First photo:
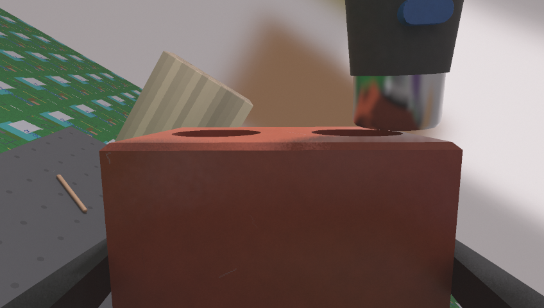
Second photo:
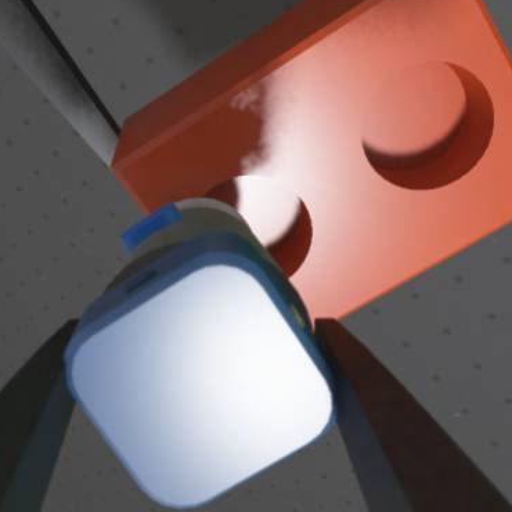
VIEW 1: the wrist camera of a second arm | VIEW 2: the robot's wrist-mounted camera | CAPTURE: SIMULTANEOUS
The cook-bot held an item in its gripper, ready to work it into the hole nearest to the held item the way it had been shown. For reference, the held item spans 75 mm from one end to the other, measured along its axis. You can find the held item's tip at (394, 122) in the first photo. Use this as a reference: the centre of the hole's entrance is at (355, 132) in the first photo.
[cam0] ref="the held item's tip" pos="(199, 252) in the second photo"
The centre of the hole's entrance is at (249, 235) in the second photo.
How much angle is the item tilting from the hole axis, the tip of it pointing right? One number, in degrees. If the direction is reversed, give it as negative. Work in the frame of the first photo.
0

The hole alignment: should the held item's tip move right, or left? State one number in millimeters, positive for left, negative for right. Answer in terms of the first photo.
13.7

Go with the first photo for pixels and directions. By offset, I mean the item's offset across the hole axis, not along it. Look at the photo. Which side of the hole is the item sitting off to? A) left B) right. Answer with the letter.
B

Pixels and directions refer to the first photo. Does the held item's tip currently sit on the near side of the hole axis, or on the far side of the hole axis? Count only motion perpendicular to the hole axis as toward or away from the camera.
Near side

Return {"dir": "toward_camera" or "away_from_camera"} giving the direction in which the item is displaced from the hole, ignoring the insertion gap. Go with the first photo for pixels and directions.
{"dir": "toward_camera"}

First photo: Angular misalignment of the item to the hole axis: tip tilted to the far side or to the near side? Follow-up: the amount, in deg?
8° to the far side

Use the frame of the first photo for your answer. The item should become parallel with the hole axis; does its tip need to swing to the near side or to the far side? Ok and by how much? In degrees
8° to the near side
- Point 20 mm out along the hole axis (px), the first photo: (357, 78)
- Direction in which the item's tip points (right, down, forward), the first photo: [0.05, 0.96, 0.27]
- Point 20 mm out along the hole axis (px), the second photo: (258, 267)
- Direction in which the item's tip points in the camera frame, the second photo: [0.04, -0.18, 0.98]
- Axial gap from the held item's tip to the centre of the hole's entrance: 3.7 mm
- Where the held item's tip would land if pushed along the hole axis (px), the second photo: (199, 246)
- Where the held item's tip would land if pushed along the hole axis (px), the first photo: (394, 133)
